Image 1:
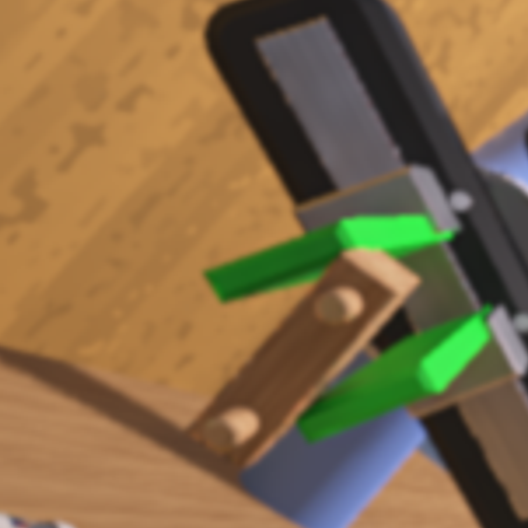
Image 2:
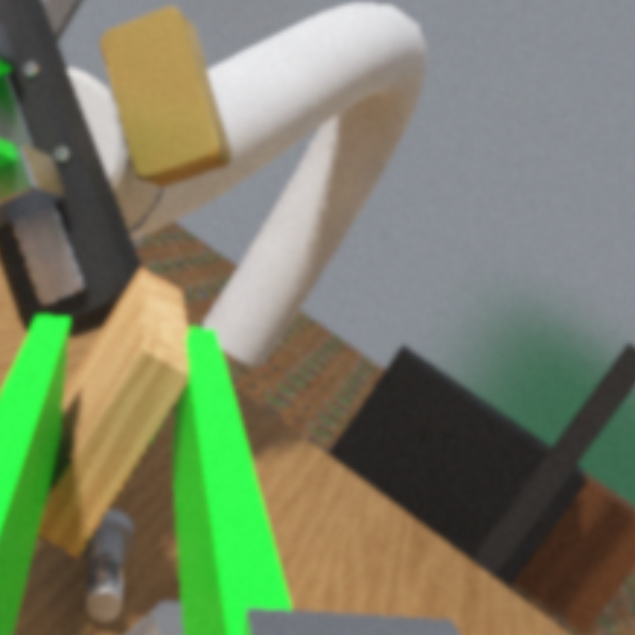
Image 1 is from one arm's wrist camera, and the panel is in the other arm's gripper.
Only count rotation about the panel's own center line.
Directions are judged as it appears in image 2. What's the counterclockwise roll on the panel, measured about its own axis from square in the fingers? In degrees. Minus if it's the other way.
-26
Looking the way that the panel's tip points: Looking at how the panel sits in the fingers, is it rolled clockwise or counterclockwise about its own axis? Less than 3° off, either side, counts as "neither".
clockwise
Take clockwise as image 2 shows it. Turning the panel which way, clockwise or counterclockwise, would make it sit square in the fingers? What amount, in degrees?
26° counterclockwise
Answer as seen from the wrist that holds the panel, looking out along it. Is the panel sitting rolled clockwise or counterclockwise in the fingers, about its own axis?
clockwise
